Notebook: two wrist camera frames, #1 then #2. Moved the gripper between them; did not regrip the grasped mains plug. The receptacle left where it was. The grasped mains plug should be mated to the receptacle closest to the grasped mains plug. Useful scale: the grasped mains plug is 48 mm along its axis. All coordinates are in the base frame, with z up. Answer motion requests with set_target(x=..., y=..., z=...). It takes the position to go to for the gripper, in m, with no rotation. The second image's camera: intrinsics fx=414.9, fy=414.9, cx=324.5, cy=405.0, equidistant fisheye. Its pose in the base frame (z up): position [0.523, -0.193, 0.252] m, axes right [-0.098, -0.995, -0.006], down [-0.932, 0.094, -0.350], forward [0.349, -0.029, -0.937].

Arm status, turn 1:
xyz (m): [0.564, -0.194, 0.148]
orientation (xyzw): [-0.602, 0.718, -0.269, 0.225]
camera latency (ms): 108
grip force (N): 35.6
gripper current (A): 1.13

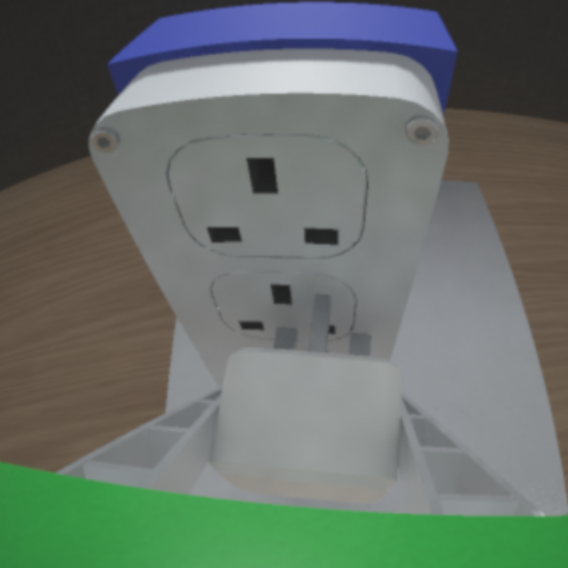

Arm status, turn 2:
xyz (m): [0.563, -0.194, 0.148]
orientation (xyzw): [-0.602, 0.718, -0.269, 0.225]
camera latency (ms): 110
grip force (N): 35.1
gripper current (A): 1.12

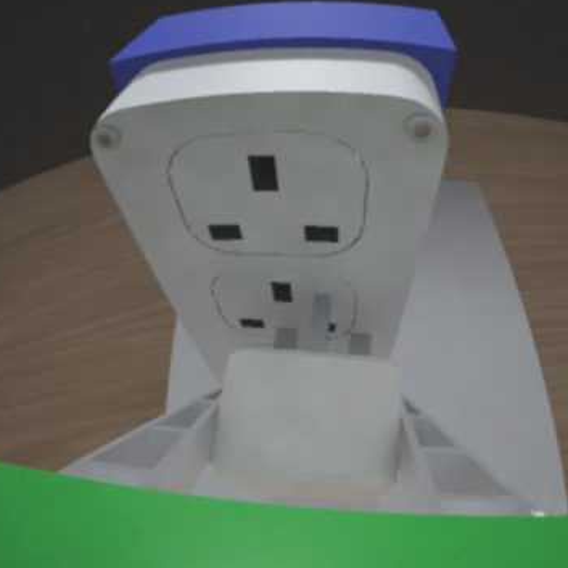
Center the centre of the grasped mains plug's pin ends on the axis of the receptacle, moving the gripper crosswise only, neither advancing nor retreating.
set_target(x=0.565, y=-0.183, z=0.148)
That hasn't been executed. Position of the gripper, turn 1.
[0.564, -0.194, 0.148]
